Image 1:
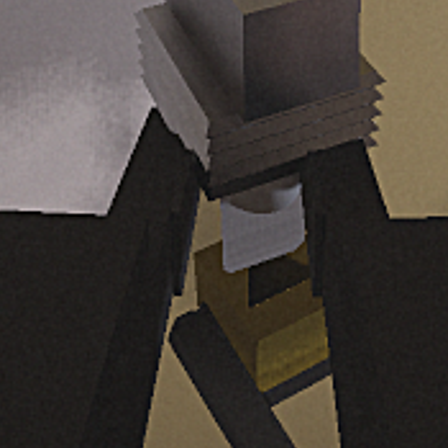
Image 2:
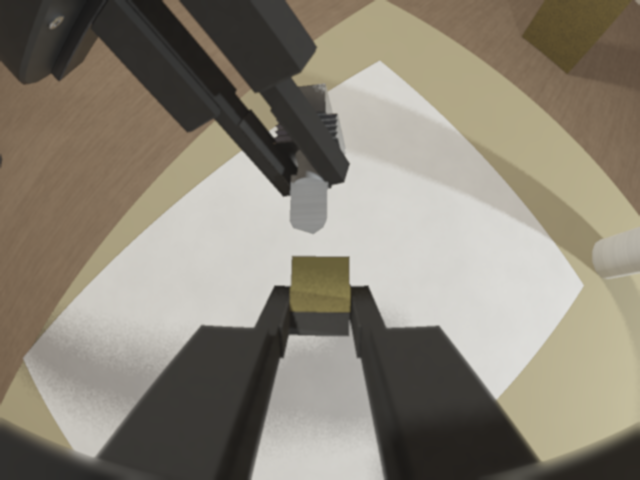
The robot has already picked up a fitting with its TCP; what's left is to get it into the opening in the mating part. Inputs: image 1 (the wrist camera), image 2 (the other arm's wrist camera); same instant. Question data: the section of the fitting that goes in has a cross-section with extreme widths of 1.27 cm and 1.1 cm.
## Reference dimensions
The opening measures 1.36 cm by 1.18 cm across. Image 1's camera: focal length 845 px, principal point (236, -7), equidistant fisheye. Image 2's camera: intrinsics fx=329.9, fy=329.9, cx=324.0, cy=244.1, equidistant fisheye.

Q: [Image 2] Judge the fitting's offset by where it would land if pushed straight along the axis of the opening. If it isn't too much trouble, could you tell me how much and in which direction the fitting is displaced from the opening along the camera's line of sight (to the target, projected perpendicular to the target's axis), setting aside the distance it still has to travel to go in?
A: 0.9 mm toward the camera
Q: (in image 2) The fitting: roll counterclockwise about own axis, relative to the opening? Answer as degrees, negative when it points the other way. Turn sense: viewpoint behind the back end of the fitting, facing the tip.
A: -7
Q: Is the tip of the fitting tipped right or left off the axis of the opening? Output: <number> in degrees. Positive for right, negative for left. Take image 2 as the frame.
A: 0
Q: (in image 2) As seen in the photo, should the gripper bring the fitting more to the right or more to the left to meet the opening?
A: It should bring it more to the right.
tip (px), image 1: (254, 247)
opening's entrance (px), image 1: (272, 272)
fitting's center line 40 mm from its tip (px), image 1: (252, 25)
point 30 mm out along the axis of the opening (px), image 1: (276, 135)
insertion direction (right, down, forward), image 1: [0.01, 0.83, 0.56]
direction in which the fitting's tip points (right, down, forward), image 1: [0.02, 0.83, 0.55]
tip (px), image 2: (310, 230)
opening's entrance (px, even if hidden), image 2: (322, 261)
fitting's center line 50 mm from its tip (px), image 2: (314, 107)
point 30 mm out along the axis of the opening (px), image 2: (323, 177)
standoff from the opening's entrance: 0.0102 m
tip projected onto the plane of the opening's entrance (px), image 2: (309, 260)
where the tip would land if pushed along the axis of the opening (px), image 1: (254, 288)
